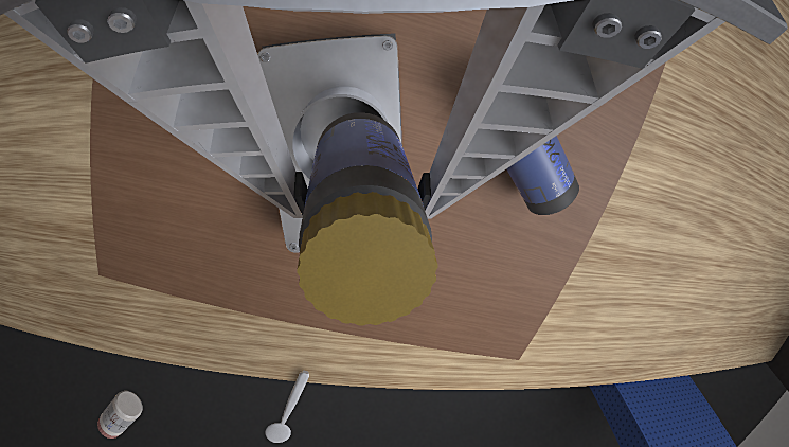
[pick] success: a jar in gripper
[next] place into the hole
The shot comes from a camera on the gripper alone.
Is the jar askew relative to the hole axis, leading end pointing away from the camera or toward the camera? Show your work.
If it were straight, the jar would be seen about 16° from end-on
It's seen about 20° from end-on
Its back end leans 20 - 16 = 4° away from the camera, so its leading end points toward the camera
=> Toward
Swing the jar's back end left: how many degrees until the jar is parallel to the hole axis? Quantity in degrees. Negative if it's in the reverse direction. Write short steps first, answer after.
Leading end at (359, 152)
50 mm back along its center line: (362, 201)
If it were straight, that would be at (359, 192)
The difference has a component of 3.6 px right
At about 2.85 px/mm, that's 3.6 / 2.85 = 1.3 mm
Its back end leans asin(1.3 / 50) = 1° that way, so its leading end points left
=> 1
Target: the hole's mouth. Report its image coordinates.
(341, 145)
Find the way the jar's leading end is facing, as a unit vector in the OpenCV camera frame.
[-0.06, -0.56, 0.83]
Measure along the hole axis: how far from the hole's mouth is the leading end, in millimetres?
11.2 mm
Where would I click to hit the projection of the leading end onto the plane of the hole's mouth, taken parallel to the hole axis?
(359, 145)
